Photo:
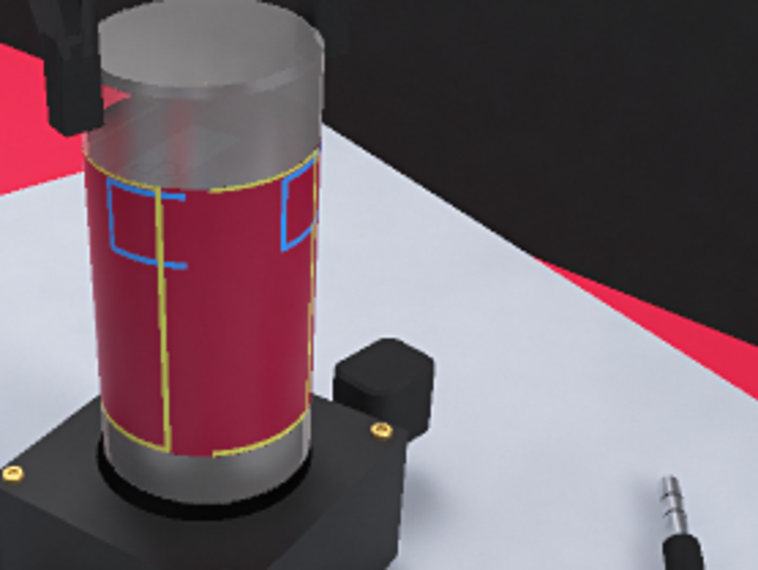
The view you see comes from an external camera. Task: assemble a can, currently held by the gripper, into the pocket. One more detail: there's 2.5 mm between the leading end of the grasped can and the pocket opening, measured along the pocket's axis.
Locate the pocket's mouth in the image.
(203,450)
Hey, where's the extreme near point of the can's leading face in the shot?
(207,504)
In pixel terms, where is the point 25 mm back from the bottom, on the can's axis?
(205,368)
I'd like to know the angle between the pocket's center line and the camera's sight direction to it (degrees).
52
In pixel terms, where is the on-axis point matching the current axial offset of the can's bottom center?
(203,443)
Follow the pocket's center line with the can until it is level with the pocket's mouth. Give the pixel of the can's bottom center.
(206,449)
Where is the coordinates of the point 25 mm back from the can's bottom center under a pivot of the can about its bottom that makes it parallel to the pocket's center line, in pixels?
(205,368)
